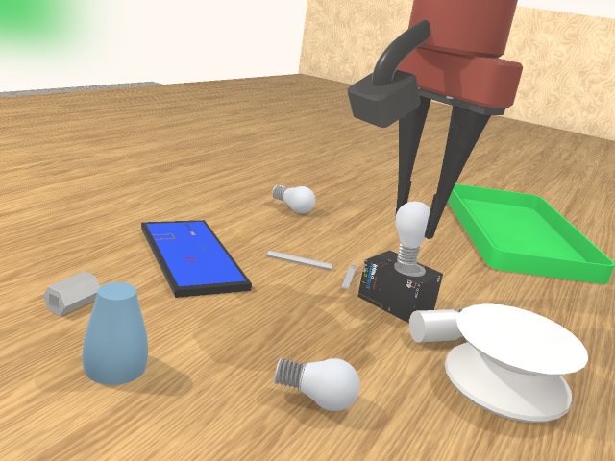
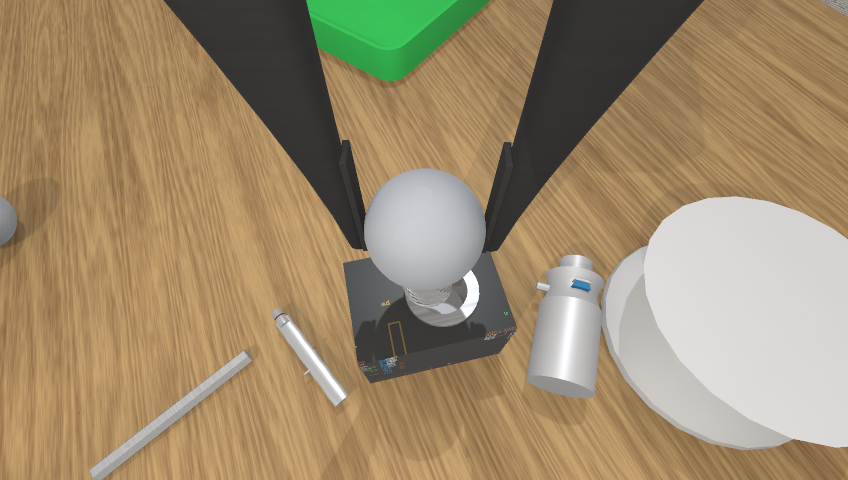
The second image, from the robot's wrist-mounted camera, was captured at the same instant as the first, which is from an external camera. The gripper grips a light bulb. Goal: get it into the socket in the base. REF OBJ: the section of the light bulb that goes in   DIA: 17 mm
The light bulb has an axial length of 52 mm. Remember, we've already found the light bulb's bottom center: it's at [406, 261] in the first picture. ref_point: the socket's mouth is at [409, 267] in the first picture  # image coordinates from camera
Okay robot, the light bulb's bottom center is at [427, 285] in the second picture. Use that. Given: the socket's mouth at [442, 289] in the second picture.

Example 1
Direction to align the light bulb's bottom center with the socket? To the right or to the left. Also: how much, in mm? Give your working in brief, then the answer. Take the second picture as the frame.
Bottom at [427, 285], socket at [442, 289]
Gap along the axis ≈ 3.4 mm
Pushed straight in, it lands at [427, 288]
Its miss has a component of 14.5 px to the left
Scale that way ≈ 2.86 px/mm
Offset = 14.5 / 2.86 = 5.1 mm
Answer: Right, 5.1 mm
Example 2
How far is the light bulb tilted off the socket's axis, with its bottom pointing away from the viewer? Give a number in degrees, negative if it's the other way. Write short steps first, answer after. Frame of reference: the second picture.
Bottom at [427, 285]
50 mm back along its center line: [423, 199]
If it were straight, that would be at [431, 199]
The difference has a component of 0.2 px toward the viewer
At about 3.59 px/mm, that's 0.2 / 3.59 = 0.1 mm
Its top leans asin(0.1 / 50) = 0° that way
Answer: 0
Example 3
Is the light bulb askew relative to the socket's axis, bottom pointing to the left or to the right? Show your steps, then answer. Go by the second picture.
Bottom at [427, 285]
50 mm back along its center line: [423, 199]
If it were straight, that would be at [431, 199]
The difference has a component of 8.1 px to the left
At about 4.37 px/mm, that's 8.1 / 4.37 = 1.9 mm
Its top leans asin(1.9 / 50) = 2° that way, so its bottom points to the right
Answer: Right
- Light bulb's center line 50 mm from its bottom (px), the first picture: [417, 204]
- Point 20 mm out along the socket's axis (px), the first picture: [414, 245]
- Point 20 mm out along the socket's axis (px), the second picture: [445, 264]
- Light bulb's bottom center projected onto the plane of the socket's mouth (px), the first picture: [405, 265]
